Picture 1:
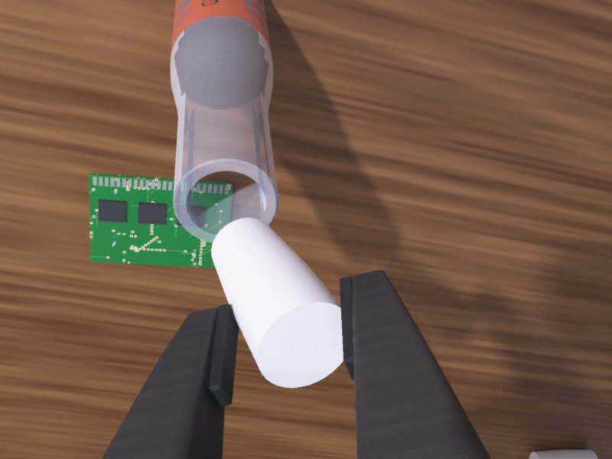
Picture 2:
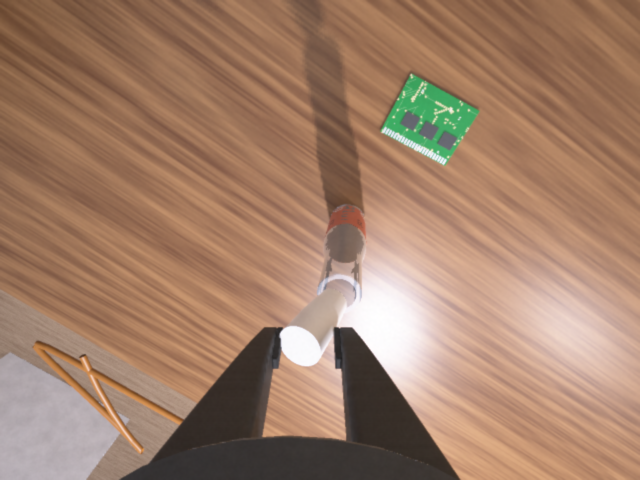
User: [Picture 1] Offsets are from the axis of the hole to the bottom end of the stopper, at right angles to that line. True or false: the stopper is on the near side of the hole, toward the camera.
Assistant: False

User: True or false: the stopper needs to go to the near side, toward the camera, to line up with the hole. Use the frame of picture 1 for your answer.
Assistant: True

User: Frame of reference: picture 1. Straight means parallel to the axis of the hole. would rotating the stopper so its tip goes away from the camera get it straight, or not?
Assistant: no

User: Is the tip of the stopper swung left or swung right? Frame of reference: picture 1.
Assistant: It's swung left.

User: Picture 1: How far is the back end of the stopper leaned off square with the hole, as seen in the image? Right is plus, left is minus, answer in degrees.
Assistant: 16°

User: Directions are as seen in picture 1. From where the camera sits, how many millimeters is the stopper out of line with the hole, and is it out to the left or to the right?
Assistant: 3 mm, to the right

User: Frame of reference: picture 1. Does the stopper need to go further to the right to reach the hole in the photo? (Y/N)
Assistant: N
